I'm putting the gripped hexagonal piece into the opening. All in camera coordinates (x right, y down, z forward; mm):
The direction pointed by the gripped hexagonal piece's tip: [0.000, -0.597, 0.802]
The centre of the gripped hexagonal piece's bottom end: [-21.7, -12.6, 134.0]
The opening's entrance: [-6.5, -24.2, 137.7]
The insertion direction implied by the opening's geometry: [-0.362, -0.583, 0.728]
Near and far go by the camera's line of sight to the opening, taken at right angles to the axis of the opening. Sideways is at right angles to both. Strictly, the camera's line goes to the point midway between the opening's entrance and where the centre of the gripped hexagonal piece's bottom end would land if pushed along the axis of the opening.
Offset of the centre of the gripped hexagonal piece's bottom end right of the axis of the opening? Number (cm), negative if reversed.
-1.9

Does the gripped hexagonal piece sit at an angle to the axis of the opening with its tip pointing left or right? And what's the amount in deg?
19 degrees right

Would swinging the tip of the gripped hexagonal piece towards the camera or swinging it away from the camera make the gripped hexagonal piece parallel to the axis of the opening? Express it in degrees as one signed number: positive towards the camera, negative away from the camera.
10
